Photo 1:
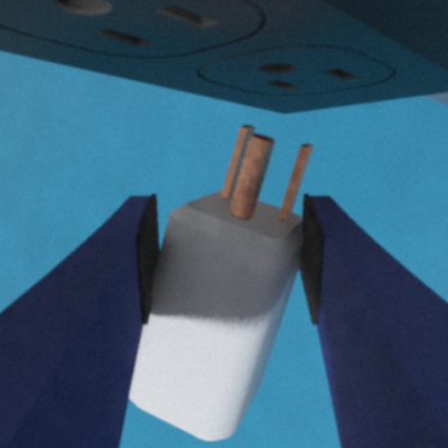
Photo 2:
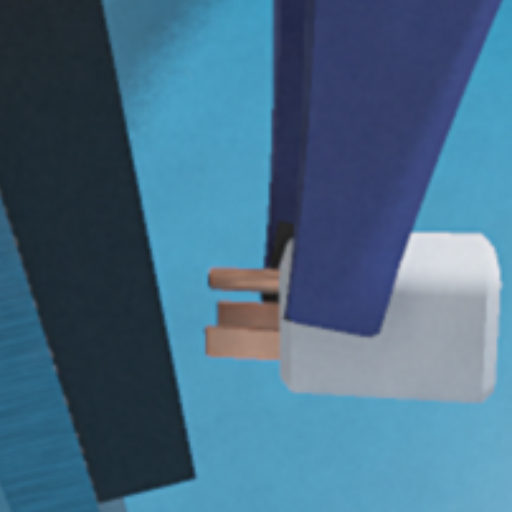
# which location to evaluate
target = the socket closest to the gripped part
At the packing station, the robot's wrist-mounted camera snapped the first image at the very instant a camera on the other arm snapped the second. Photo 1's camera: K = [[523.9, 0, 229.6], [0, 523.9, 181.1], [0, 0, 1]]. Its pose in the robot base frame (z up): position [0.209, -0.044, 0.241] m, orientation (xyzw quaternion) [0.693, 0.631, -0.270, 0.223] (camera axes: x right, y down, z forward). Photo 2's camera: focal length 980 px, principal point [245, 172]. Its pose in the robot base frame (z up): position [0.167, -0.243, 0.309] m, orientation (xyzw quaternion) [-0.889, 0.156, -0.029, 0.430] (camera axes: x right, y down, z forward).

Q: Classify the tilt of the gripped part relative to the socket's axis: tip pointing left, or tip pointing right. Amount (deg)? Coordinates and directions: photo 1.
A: Right, 17.2°
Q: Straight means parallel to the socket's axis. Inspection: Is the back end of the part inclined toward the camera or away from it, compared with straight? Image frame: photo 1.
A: The back end is inclined 12.5° away from the camera.
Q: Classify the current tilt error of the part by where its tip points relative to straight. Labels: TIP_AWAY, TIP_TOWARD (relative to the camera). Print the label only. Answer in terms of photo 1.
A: TIP_TOWARD
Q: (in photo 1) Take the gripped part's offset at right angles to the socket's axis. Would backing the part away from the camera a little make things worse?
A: Yes
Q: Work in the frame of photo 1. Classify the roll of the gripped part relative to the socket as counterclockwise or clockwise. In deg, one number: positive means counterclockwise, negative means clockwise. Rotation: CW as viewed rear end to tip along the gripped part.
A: -23.8
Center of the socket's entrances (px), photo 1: [296, 74]
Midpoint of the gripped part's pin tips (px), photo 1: [271, 135]
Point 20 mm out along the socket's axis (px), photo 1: [296, 185]
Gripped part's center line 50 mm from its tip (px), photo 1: [203, 362]
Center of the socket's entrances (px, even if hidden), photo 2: [155, 285]
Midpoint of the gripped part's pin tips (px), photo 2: [210, 304]
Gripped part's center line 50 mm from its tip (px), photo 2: [455, 316]
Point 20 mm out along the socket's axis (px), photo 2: [247, 264]
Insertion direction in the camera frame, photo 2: [-0.97, 0.21, -0.13]
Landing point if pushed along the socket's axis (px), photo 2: [162, 315]
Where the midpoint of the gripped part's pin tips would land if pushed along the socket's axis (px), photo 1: [271, 82]
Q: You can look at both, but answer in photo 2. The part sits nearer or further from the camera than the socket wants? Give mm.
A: Nearer, 3.4 mm.
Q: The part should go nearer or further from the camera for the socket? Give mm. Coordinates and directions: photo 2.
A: Further, 3.4 mm.
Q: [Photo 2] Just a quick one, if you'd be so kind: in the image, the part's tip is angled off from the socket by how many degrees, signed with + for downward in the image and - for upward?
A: -14.9°
